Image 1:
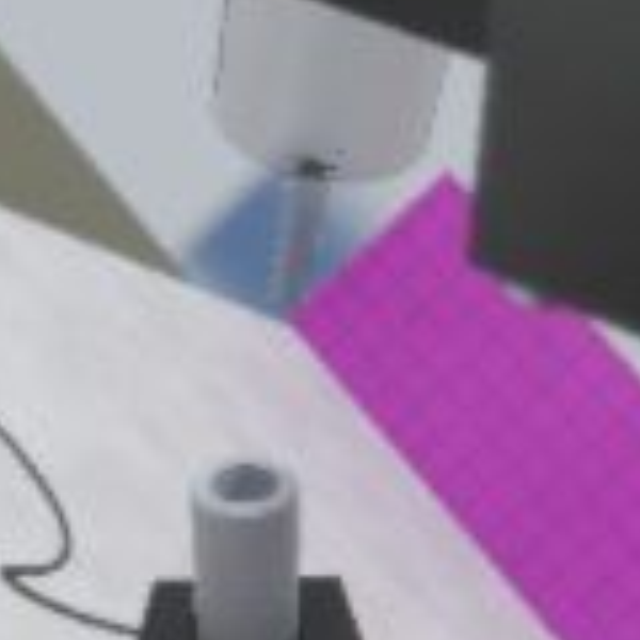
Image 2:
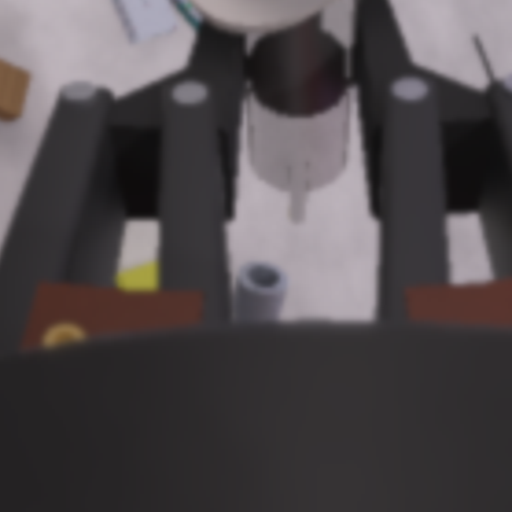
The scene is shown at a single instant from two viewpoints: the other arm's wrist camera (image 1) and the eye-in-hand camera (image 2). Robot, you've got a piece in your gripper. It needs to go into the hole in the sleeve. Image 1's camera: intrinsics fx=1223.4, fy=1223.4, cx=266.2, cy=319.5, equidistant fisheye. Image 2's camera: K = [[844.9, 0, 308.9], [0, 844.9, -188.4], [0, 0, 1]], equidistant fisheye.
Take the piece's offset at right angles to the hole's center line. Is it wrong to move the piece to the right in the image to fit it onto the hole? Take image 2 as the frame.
Yes
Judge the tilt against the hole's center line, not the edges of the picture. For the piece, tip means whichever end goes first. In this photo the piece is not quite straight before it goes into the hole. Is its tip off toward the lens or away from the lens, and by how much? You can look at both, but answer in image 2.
Away from the lens, 19°
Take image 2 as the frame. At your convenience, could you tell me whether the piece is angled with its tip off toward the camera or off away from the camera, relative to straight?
Away
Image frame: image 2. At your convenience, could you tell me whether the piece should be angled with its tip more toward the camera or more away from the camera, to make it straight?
Toward
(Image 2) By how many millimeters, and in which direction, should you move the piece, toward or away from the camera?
2.2 mm away from the camera
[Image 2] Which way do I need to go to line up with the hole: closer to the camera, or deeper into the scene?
Deeper into the scene.
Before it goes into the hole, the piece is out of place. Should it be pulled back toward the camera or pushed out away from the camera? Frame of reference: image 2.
Pushed out
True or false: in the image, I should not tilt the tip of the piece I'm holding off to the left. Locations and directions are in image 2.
False
